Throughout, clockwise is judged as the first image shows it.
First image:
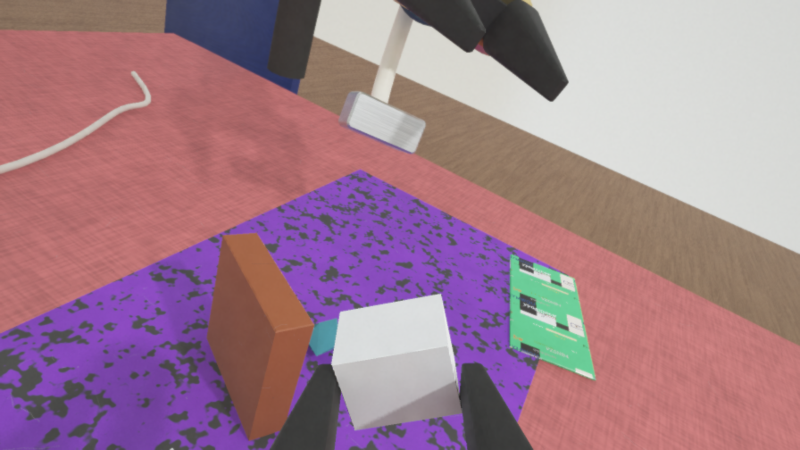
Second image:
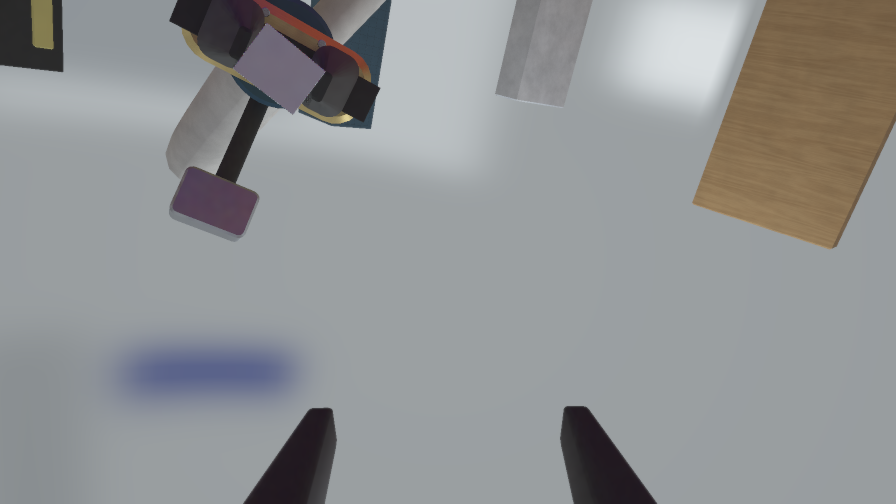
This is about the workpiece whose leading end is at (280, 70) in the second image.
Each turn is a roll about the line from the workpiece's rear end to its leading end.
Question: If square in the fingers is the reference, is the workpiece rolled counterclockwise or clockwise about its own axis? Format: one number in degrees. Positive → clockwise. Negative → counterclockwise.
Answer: -12

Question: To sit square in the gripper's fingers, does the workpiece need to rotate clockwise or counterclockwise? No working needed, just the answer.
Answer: Clockwise
